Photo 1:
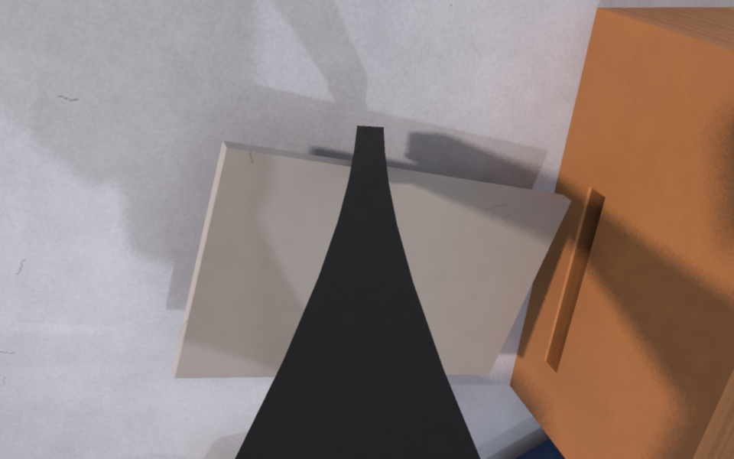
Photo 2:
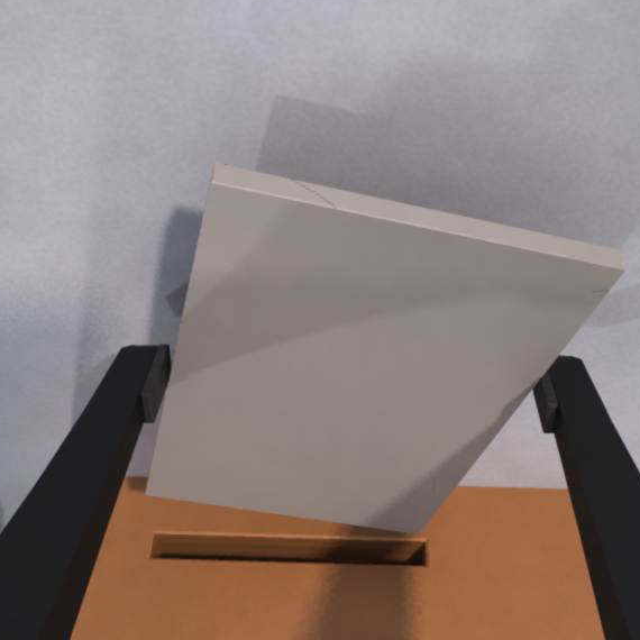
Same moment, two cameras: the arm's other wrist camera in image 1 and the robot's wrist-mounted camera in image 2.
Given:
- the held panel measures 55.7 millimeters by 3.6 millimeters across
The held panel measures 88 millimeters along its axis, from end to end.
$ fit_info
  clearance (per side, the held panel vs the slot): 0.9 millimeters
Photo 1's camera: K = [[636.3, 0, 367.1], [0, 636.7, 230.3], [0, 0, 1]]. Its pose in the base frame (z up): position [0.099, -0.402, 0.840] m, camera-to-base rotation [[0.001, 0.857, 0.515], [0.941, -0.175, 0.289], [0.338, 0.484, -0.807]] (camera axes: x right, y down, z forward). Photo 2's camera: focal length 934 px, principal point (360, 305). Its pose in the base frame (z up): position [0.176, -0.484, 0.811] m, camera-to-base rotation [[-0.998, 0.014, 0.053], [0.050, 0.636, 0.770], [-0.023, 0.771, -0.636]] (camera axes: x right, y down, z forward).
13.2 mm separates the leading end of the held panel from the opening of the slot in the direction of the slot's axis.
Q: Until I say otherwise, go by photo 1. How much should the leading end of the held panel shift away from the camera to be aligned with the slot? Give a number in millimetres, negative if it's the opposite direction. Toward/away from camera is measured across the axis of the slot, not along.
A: -2.2
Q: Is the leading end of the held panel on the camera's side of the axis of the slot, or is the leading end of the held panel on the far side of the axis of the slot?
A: Far side
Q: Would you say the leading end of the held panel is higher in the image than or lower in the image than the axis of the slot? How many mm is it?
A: Higher, 1.6 mm
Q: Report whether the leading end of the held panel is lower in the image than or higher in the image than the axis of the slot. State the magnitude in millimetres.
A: Higher, 1.6 mm
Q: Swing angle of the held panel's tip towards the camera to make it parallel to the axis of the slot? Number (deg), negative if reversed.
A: 10
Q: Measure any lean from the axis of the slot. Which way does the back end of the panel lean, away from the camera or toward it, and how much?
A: Toward the camera, 10 degrees.
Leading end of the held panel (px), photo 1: (524, 289)
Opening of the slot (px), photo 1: (571, 287)
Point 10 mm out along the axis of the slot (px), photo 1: (540, 292)
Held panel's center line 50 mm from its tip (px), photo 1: (360, 278)
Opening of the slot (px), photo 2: (288, 548)
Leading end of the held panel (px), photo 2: (286, 507)
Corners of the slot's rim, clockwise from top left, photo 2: (153, 532), (425, 540), (426, 564), (149, 556)
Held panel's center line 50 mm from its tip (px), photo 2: (350, 375)
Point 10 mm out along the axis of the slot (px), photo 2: (286, 527)
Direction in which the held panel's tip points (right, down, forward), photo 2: [-0.27, 0.59, 0.76]
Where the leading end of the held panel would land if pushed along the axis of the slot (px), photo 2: (289, 536)
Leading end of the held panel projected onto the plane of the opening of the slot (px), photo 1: (565, 282)
